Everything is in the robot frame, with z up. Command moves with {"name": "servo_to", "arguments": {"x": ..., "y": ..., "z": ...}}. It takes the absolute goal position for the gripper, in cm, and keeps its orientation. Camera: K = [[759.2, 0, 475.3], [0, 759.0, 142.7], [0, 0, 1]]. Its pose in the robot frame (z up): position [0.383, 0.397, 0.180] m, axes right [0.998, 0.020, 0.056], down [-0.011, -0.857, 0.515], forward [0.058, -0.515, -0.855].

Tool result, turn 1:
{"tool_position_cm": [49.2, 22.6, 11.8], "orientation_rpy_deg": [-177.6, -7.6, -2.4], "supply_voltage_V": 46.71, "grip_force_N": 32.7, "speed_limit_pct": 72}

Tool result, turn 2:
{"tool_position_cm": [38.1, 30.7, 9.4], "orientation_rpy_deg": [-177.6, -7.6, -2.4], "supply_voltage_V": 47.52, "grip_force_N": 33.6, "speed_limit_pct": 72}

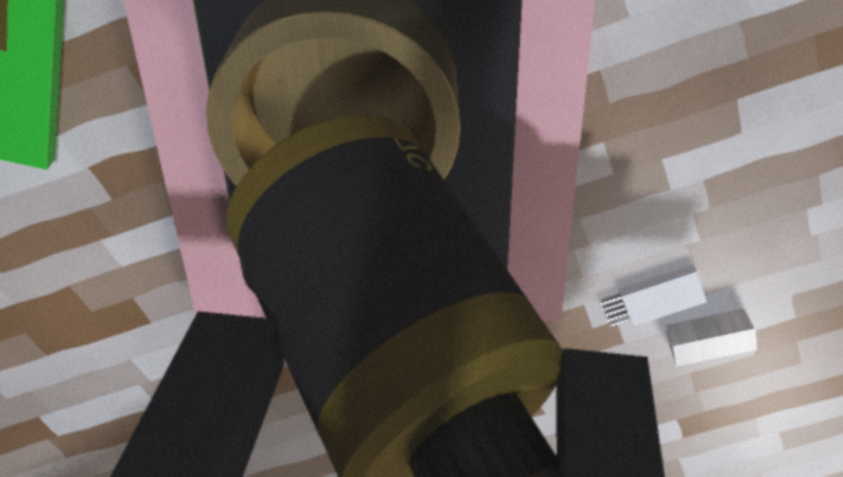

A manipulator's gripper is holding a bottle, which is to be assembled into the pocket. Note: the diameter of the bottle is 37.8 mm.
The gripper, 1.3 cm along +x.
{"name": "servo_to", "arguments": {"x": 39.4, "y": 30.7, "z": 9.4}}

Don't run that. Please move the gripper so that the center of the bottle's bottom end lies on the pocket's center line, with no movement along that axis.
{"name": "servo_to", "arguments": {"x": 38.1, "y": 30.7, "z": 9.4}}

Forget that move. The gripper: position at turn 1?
[49.2, 22.6, 11.8]
